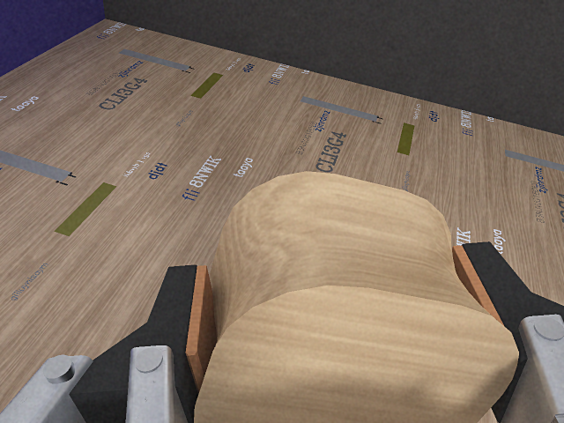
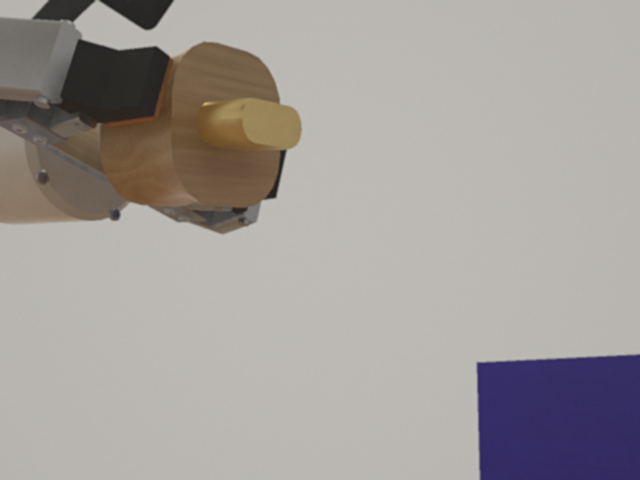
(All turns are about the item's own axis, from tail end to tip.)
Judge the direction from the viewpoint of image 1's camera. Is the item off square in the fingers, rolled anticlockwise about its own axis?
No

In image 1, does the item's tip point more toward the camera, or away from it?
Away

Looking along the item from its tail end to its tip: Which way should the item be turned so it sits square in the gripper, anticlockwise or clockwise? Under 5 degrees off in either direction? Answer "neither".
Anticlockwise

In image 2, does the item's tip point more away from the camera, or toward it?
Toward
